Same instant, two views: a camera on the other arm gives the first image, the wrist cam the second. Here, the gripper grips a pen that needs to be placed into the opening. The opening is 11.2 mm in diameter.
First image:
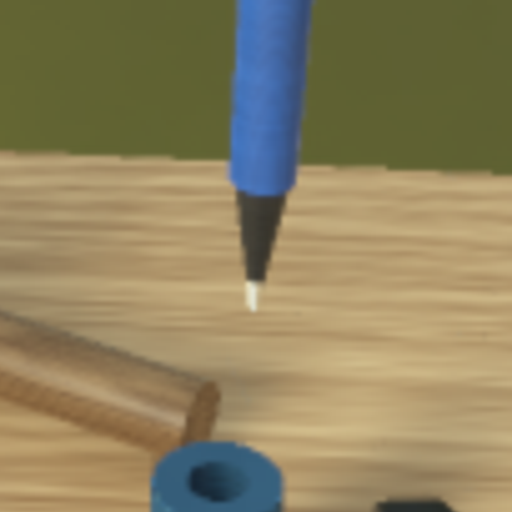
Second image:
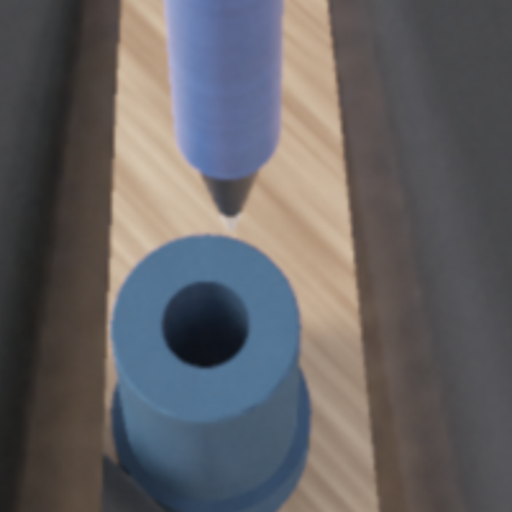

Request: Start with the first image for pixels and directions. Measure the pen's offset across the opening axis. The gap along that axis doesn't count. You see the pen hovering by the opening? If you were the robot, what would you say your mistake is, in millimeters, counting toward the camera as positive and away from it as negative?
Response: -1.2 mm
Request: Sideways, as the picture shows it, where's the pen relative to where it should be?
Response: Too far right
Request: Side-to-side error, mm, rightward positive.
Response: 4.1 mm
